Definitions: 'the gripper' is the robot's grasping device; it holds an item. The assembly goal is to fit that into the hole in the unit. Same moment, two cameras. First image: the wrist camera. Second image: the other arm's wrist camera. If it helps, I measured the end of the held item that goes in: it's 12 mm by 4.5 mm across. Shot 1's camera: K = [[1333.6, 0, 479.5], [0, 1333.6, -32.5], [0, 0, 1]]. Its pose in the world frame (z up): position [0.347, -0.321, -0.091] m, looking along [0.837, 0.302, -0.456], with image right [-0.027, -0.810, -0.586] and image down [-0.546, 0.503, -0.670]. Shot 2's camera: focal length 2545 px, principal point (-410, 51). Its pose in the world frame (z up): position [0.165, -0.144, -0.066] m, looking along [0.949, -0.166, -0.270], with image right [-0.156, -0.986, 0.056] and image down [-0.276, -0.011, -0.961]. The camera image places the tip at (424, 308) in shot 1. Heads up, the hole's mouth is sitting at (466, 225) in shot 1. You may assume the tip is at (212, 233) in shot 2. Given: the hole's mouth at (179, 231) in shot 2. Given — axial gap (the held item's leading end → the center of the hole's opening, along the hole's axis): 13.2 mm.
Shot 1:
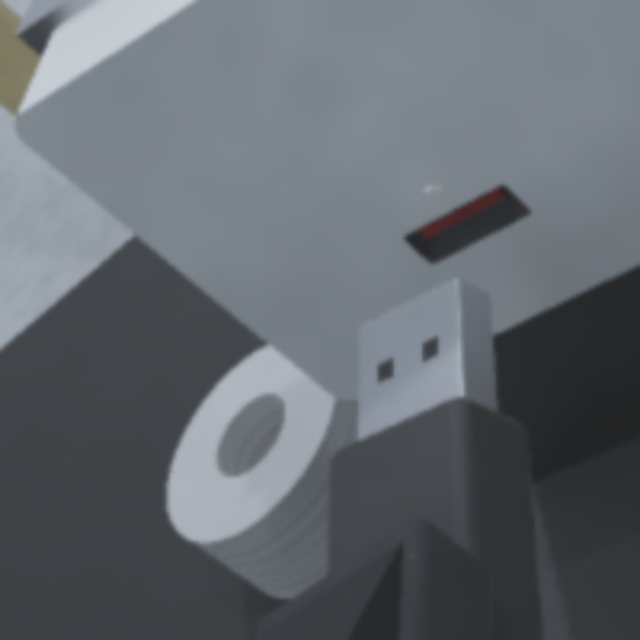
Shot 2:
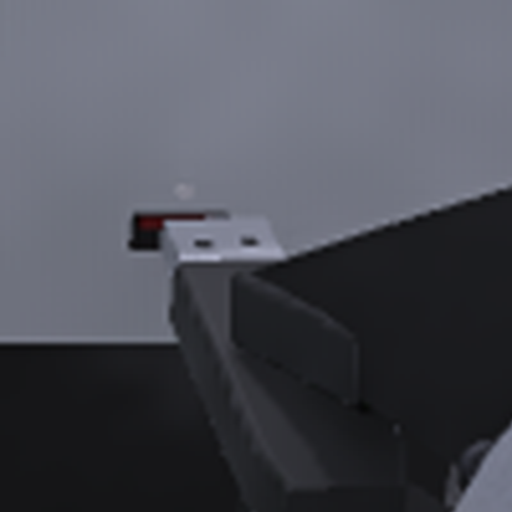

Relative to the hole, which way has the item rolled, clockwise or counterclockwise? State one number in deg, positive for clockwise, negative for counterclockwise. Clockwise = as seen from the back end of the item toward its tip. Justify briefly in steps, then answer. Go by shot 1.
Across its tip, its midline runs from (375, 333) to (474, 283)
Matched to the hole, that would run from (371, 330) to (478, 286)
So it's rolled about 6° counterclockwise
Answer: -6
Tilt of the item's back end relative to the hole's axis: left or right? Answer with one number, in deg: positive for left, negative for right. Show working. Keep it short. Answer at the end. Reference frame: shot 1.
Tip at (424, 308)
10 mm back along its center line: (426, 416)
If it were straight, that would be at (420, 402)
The difference has a component of 6.9 px right
At about 12.01 px/mm, that's 6.9 / 12.01 = 0.6 mm
Its back end leans asin(0.6 / 10) = 3° that way, so its tip points left
Answer: -3
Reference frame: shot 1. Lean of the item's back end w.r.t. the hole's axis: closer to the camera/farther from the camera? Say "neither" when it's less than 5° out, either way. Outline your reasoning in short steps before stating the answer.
If it were straight, the item would be seen about 49° from end-on
It's seen about 61° from end-on
Its back end leans 61 - 49 = 12° farther from the camera, so its tip points closer to the camera
Answer: Farther
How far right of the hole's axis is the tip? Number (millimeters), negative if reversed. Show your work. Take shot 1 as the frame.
Tip at (424, 308), hole at (466, 225)
Gap along the axis ≈ 13.2 mm
Pushed straight in, it lands at (428, 203)
Its miss has a component of 38.7 px left
Scale that way ≈ 10.23 px/mm
Offset = 38.7 / 10.23 = 3.8 mm
Answer: -3.8
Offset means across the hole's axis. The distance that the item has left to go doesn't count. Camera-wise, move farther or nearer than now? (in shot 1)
Farther
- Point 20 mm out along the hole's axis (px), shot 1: (465, 393)
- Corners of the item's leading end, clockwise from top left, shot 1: (358, 324), (457, 274), (491, 292), (392, 341)
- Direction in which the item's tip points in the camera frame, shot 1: [-0.05, -0.72, 0.69]
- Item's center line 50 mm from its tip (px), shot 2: (336, 497)
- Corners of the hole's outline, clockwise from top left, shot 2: (132, 212), (231, 213), (225, 251), (127, 250)
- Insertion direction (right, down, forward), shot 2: [-0.12, -0.28, 0.95]
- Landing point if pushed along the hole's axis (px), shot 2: (174, 196)
